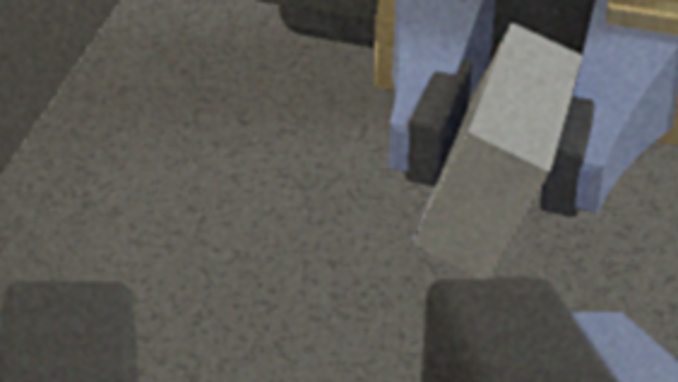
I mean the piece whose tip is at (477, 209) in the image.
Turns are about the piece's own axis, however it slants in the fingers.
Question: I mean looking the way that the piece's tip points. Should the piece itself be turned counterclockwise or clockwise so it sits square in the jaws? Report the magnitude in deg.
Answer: 18° clockwise
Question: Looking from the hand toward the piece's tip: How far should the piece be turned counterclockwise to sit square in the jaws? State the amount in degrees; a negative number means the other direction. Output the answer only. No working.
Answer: -18
